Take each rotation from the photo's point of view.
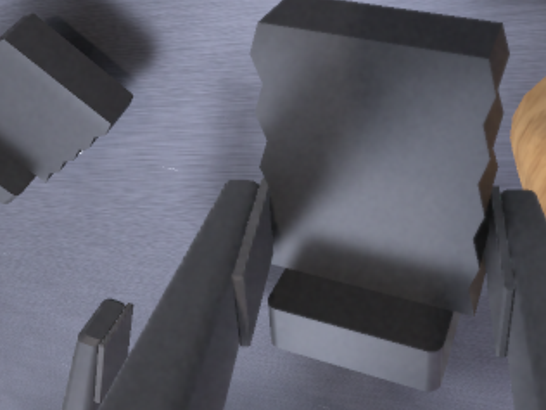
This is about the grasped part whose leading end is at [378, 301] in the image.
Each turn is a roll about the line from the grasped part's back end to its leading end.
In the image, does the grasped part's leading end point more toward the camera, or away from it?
Away

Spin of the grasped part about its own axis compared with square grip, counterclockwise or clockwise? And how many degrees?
15.6 degrees clockwise

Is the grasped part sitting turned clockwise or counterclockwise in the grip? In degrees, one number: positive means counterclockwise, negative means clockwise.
-15.6
